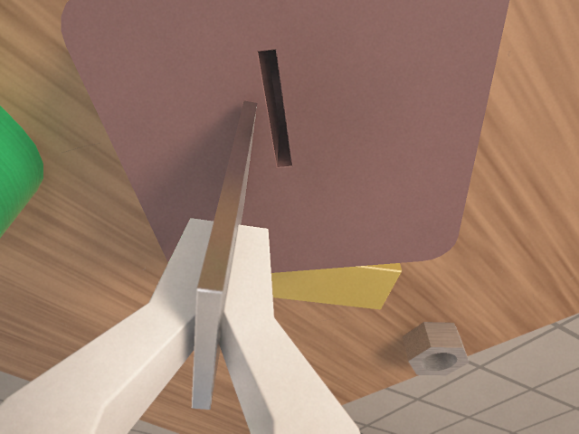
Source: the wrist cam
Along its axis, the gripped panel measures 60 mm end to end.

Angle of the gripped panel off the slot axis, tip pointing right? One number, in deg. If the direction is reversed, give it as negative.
1
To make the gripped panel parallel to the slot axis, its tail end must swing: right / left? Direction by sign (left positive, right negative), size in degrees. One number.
-1
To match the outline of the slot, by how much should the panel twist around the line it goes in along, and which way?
Anticlockwise, 17°.
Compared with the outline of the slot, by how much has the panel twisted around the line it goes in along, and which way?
Clockwise, 17°.
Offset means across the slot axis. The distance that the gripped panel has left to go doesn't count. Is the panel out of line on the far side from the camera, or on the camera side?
On the far side from the camera, 12 mm.
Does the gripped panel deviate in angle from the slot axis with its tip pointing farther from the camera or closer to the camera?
farther
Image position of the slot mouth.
x=276, y=114
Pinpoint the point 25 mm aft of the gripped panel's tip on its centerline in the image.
x=232, y=214
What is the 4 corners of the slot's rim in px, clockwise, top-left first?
x=257, y=52, x=275, y=49, x=291, y=166, x=277, y=167
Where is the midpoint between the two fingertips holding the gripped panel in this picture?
x=227, y=241
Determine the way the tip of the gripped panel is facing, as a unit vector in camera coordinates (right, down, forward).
[0.00, -0.62, 0.78]
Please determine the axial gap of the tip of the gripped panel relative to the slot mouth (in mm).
3
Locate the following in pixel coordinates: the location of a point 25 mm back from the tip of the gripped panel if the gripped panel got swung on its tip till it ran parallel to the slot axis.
x=234, y=218
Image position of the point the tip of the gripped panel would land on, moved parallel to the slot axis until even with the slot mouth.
x=245, y=151
